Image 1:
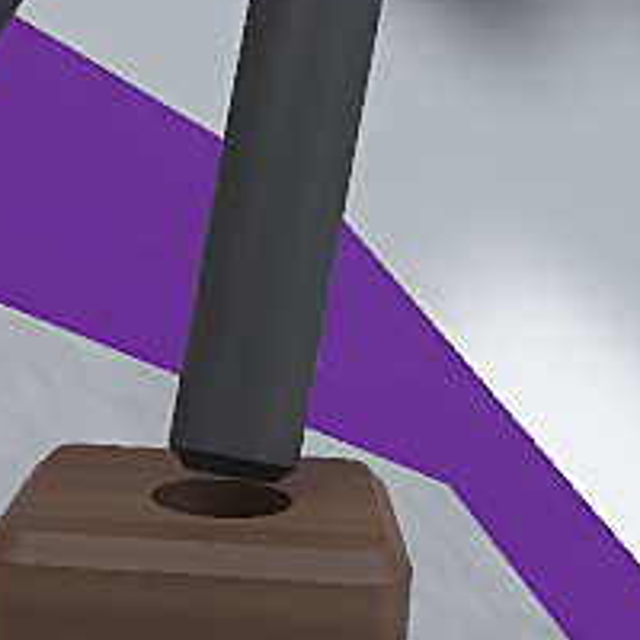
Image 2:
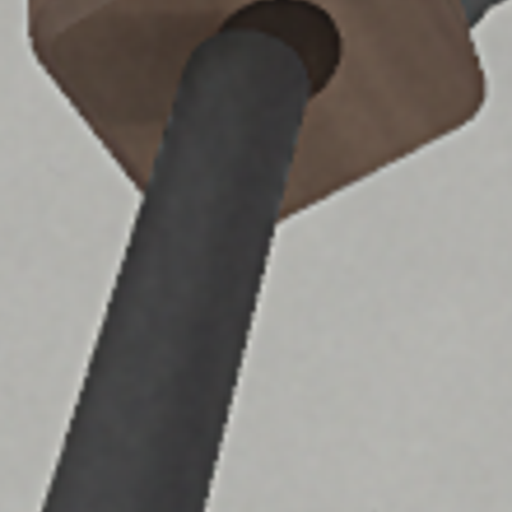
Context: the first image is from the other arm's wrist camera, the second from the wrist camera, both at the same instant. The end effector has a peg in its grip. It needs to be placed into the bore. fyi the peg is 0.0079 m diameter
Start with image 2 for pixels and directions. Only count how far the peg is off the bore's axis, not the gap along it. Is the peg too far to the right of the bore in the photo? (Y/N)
N
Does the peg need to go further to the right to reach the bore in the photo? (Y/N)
Y
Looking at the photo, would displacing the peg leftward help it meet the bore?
No
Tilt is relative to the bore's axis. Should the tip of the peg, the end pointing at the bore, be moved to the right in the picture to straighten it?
No
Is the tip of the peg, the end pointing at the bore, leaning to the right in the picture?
Yes
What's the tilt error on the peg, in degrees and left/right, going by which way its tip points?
15° right
